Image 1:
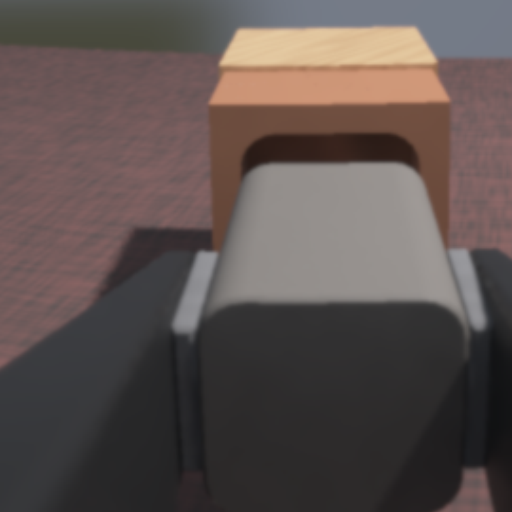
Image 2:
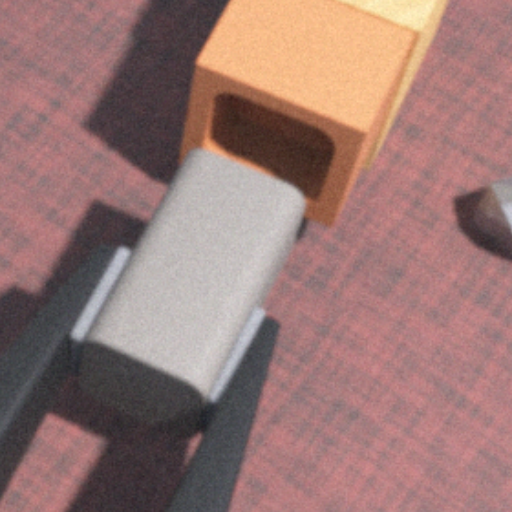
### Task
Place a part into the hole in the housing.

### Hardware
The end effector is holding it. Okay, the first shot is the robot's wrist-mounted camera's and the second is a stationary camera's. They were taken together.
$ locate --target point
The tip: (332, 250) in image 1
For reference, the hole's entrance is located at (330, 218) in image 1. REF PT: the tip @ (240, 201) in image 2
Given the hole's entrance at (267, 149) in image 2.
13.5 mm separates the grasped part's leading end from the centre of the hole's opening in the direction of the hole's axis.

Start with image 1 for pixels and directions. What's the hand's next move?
It's lined up and straight, so push it straight in.
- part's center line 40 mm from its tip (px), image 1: (333, 388)
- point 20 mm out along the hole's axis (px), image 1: (331, 267)
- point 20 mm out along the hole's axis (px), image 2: (226, 226)
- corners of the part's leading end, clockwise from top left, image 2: (189, 140), (310, 192), (288, 258), (176, 209)
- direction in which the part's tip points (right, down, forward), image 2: [0.45, -0.79, 0.41]
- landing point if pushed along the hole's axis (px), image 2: (267, 149)
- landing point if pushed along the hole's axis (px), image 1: (331, 218)
